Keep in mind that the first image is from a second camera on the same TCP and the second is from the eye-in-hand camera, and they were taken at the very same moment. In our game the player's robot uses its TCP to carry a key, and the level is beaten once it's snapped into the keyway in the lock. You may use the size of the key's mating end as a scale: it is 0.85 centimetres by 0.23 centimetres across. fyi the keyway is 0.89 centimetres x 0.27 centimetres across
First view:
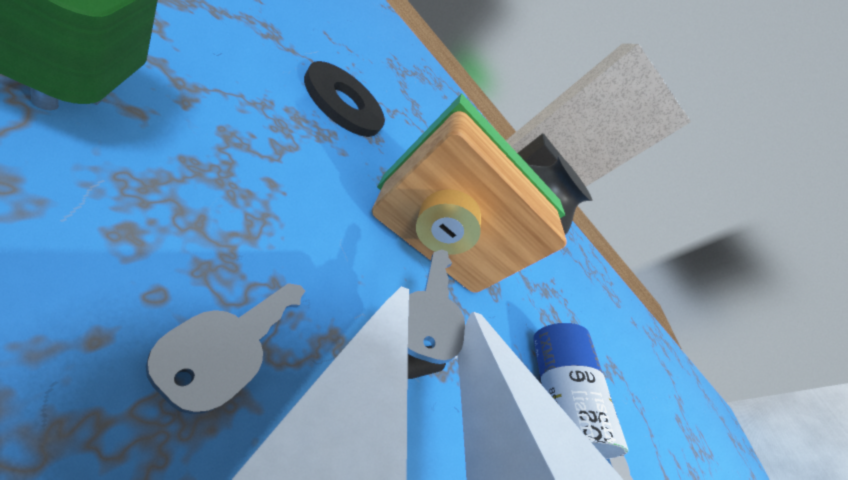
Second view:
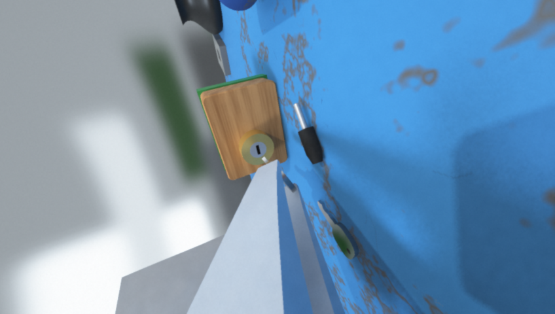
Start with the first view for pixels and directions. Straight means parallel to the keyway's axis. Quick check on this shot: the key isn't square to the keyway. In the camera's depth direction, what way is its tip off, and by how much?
Toward the camera, 5°
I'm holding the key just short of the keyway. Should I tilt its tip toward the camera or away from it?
Away from the camera.
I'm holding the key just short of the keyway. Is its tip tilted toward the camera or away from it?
Toward the camera.
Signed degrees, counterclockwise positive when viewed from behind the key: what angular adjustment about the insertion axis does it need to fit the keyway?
-23
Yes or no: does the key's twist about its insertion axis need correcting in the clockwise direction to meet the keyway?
Yes
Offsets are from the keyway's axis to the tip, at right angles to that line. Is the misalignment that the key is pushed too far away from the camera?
No
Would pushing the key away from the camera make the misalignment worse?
No
